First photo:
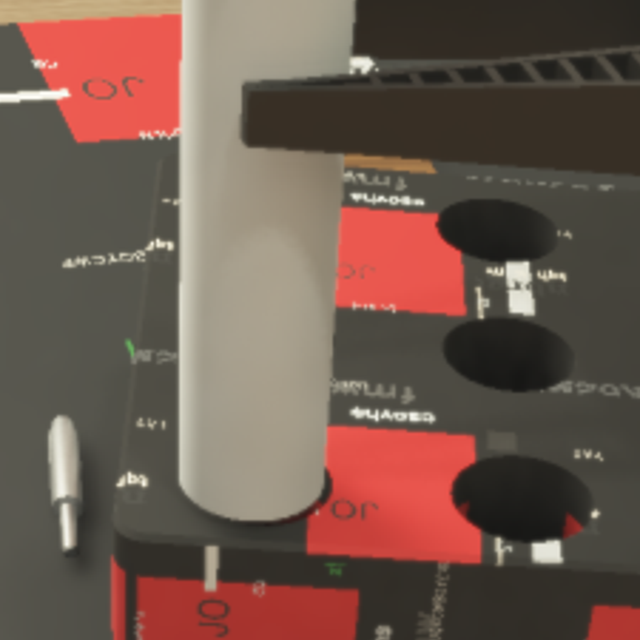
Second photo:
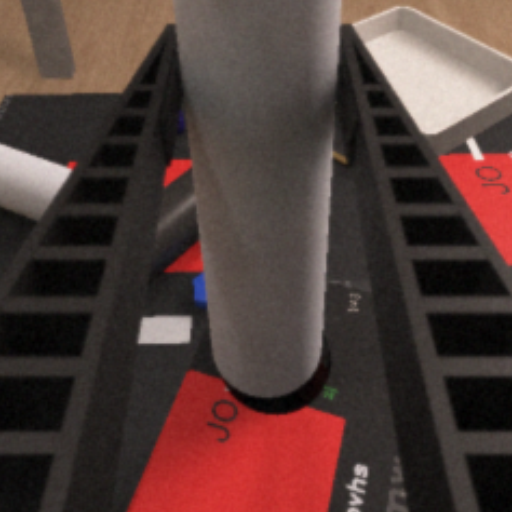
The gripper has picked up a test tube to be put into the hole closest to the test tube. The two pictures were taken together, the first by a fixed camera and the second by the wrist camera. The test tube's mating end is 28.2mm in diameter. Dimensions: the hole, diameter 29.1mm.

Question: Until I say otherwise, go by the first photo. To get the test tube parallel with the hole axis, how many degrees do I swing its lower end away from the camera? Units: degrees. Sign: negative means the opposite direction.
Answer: -0.9
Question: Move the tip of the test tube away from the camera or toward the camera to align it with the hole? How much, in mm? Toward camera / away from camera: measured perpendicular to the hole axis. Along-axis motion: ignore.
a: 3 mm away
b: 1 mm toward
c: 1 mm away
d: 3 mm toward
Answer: a
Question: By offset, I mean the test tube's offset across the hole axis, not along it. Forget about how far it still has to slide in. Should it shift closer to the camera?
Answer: No
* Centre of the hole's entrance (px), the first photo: [259, 480]
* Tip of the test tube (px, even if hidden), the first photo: [251, 480]
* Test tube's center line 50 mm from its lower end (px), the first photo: [259, 255]
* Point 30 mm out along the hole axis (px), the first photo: [266, 349]
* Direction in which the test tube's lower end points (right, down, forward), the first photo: [-0.11, 0.70, 0.71]
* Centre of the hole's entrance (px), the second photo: [274, 356]
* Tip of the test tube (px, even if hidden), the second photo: [266, 344]
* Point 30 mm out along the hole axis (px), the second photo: [275, 284]
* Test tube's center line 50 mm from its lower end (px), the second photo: [263, 208]
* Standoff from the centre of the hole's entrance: 2 mm
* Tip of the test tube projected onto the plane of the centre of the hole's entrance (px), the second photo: [266, 348]
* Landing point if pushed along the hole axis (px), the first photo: [251, 488]
